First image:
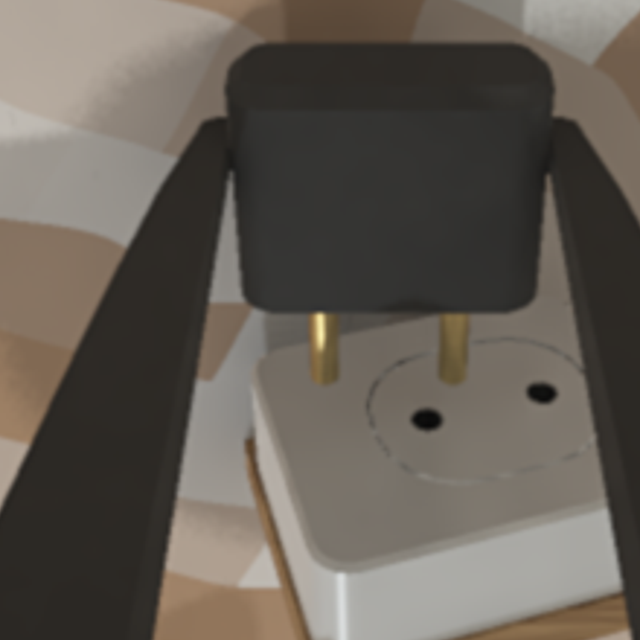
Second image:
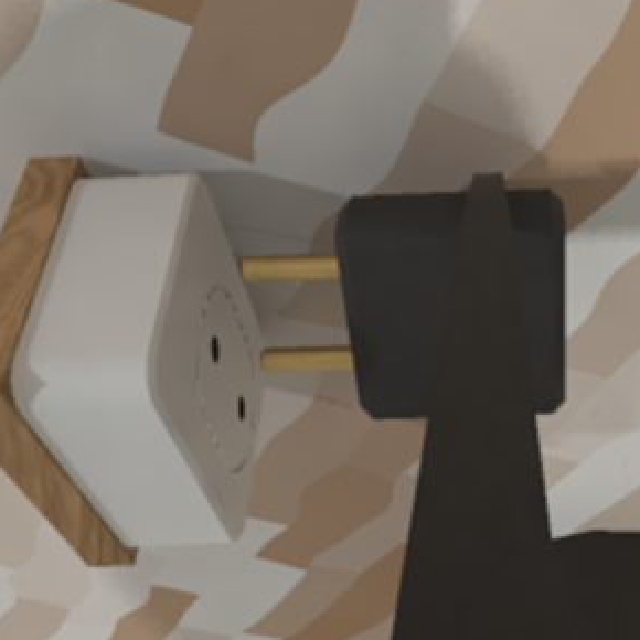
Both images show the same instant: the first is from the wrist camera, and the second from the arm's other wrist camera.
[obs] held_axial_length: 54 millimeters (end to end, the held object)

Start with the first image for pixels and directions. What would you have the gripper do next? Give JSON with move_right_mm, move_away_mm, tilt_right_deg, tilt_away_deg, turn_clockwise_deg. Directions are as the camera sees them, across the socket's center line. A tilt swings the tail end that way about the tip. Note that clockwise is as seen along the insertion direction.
{"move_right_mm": 14.7, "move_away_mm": 2.5, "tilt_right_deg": 0, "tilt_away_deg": 1, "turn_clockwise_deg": -18}
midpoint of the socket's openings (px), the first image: [485, 406]
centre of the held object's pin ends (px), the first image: [388, 377]
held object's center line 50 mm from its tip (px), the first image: [389, 90]
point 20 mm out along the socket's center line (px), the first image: [490, 305]
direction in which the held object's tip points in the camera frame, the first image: [0.00, 0.82, 0.57]
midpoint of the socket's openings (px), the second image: [228, 380]
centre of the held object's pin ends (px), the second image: [253, 316]
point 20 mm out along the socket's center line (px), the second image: [337, 374]
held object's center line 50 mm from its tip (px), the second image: [541, 306]
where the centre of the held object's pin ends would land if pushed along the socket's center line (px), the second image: [209, 318]
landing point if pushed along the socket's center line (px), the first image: [388, 414]
